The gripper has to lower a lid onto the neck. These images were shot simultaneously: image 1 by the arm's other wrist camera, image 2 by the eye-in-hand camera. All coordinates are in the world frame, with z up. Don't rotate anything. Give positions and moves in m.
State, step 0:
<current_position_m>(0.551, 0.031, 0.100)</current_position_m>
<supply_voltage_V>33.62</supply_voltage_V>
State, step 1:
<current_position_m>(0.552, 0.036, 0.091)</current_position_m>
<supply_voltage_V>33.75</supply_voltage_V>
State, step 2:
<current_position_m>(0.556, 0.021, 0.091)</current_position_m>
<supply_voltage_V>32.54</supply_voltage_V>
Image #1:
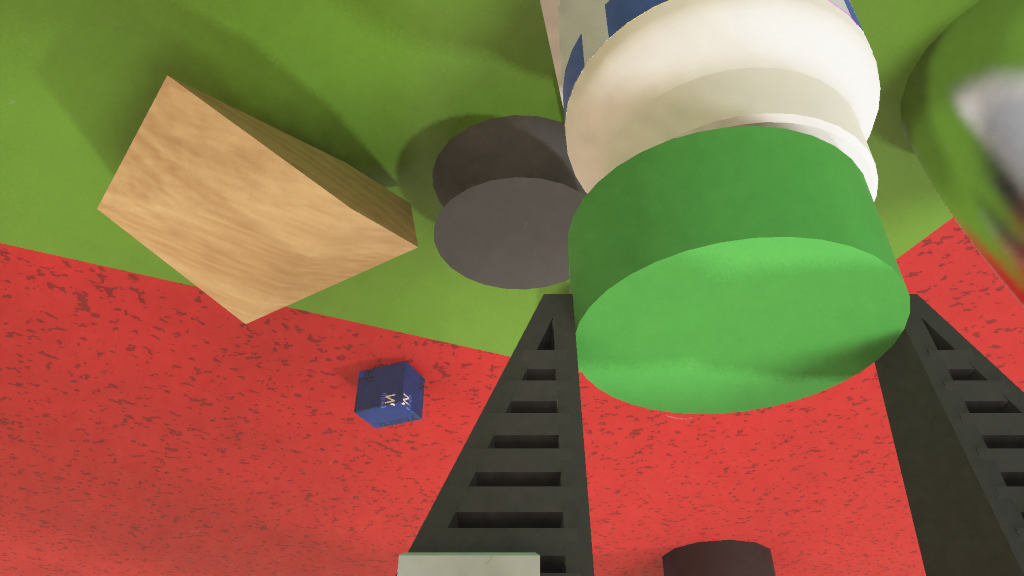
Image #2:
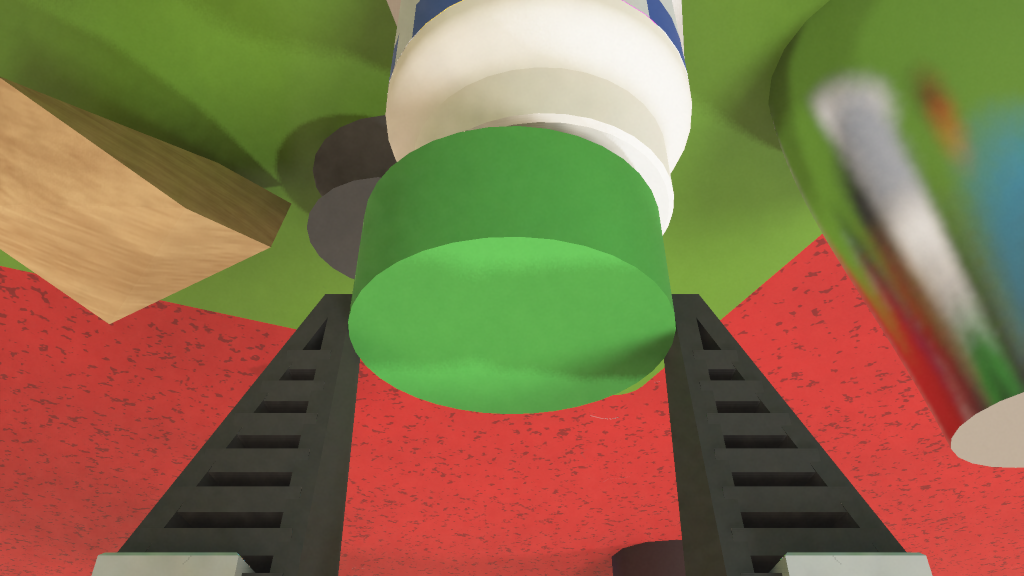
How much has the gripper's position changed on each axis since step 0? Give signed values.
(0.005, -0.010, -0.009)

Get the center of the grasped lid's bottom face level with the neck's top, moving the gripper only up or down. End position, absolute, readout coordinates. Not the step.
(0.556, 0.021, 0.086)
